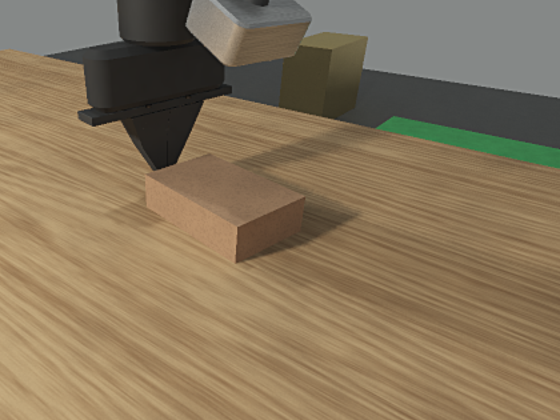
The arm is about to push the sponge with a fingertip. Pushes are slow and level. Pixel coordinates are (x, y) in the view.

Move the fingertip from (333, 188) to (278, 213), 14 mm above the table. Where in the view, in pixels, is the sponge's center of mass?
(220, 201)

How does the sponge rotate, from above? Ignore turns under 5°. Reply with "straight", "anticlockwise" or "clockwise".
clockwise
